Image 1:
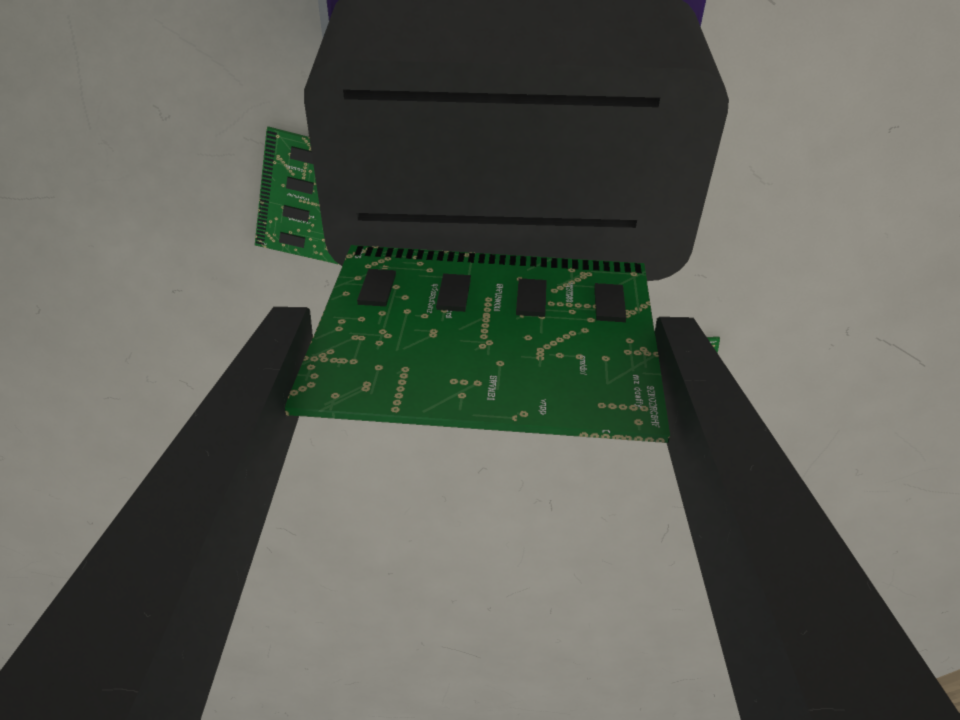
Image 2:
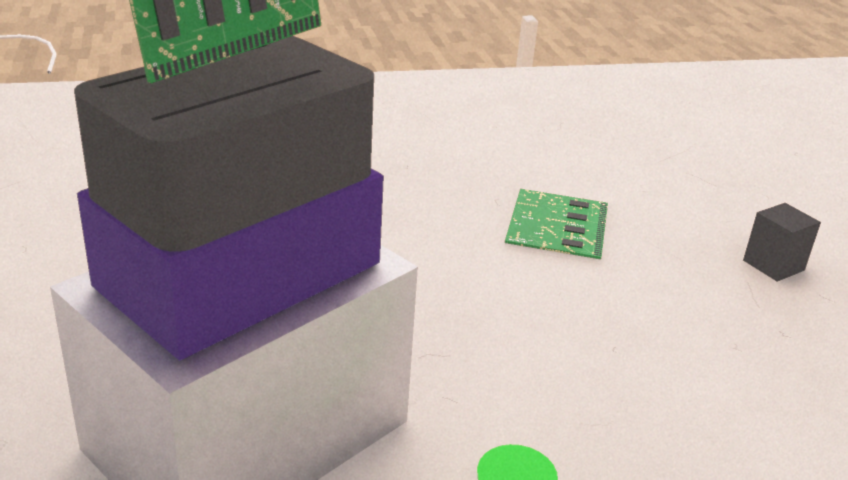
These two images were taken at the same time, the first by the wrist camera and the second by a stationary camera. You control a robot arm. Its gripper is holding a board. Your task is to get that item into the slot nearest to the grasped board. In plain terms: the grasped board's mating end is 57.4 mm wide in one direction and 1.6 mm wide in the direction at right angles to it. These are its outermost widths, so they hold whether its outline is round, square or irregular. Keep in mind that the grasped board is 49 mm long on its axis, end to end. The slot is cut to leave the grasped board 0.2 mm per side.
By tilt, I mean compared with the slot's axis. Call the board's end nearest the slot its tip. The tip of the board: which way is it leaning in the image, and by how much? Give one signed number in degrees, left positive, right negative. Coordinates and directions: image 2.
-7.1°
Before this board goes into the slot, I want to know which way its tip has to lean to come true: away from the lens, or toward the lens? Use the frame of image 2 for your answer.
Away from the lens
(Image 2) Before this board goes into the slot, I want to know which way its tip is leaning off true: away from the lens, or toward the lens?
Toward the lens
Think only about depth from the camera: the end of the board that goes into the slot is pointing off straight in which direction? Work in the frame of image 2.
Toward the camera
